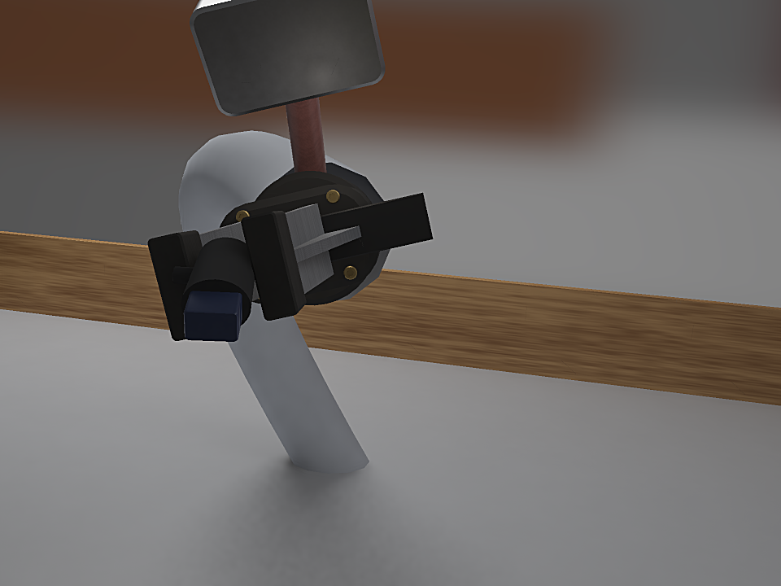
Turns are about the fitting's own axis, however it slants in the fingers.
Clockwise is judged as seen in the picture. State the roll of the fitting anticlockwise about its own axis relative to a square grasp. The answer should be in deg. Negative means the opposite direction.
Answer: -17

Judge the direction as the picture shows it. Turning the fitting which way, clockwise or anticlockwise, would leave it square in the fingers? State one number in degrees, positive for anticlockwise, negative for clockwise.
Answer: +17

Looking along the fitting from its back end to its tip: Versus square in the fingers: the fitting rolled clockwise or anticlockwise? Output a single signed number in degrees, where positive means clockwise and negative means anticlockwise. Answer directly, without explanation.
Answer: -17

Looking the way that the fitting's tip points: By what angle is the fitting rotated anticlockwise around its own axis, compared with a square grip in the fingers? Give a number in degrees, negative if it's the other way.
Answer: +17
